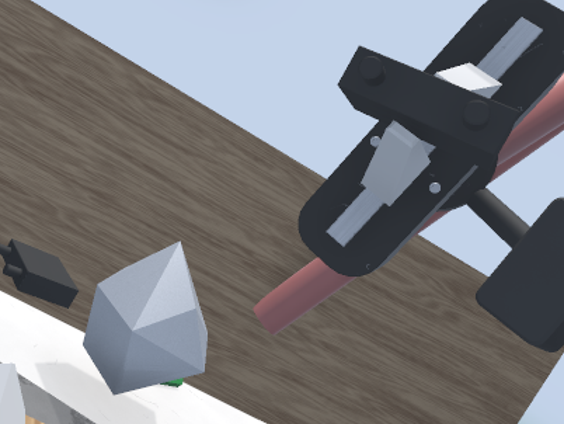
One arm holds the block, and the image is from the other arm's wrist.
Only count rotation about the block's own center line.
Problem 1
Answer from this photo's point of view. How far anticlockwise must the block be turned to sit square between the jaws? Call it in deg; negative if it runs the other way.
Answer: -12.4

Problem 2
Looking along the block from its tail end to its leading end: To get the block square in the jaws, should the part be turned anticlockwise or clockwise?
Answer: Anticlockwise

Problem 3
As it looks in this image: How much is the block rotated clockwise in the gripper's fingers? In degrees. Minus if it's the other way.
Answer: -12.4

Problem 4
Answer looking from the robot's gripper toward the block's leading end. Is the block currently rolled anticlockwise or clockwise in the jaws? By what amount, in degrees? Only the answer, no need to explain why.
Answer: 12.4° clockwise
